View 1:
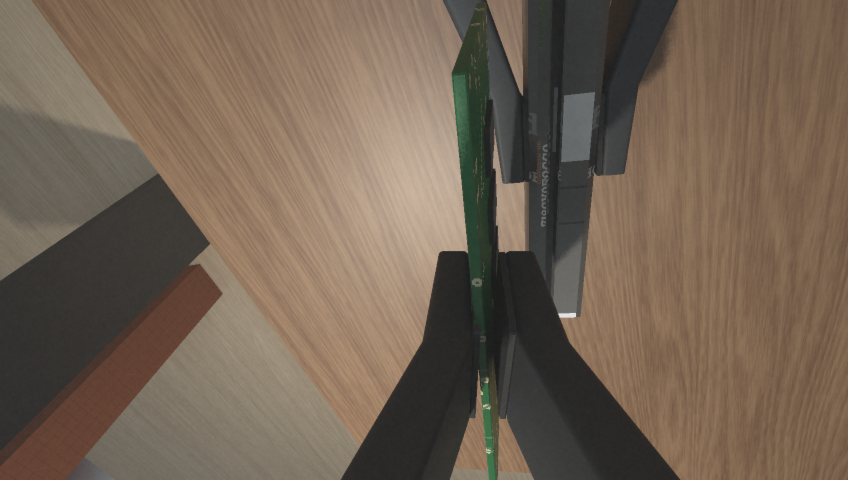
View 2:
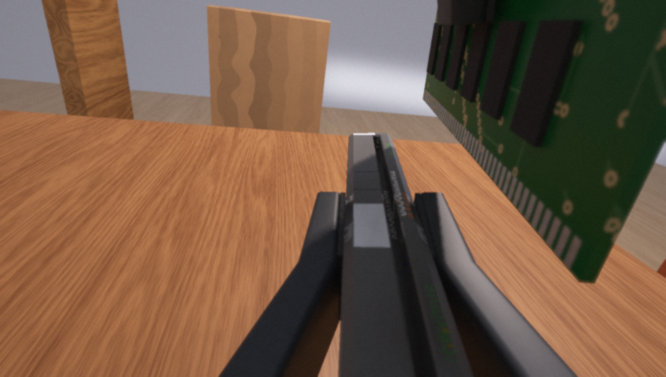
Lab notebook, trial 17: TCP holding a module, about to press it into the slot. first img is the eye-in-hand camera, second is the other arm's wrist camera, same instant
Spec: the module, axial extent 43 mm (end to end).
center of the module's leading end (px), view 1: (492, 221)
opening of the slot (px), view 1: (553, 181)
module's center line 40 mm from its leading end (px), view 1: (484, 351)
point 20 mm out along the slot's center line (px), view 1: (566, 225)
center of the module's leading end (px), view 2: (460, 141)
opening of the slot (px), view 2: (388, 193)
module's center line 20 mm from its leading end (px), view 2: (481, 48)
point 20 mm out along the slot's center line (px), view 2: (393, 110)
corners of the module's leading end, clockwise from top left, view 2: (423, 101), (428, 101), (579, 269), (565, 268)
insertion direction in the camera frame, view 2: [0.02, 0.90, 0.43]
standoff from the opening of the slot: 12.2 mm
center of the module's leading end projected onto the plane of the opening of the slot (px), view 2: (453, 188)
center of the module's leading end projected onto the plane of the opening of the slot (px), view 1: (490, 195)
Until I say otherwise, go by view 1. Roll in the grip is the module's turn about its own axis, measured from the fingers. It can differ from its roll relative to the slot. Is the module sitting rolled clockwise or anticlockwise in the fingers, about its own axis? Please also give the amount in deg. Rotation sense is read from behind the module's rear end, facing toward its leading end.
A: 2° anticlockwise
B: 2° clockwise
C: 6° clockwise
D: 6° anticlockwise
D
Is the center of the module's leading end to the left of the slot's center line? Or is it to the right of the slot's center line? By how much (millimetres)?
left, 16.5 mm
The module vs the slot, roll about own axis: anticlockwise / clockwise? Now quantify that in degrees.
clockwise, 1°
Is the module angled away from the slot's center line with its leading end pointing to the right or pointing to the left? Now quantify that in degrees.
right, 4°
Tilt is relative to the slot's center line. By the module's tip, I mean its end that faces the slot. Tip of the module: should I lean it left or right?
Left.
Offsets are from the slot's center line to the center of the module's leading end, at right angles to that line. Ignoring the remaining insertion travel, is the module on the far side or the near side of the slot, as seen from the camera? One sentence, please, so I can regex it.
It is on the far side.
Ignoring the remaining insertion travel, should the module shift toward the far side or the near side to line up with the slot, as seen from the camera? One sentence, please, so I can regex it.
It should shift toward the near side.
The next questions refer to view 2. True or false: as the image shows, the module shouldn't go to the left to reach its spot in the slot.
False
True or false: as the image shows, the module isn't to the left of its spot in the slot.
True
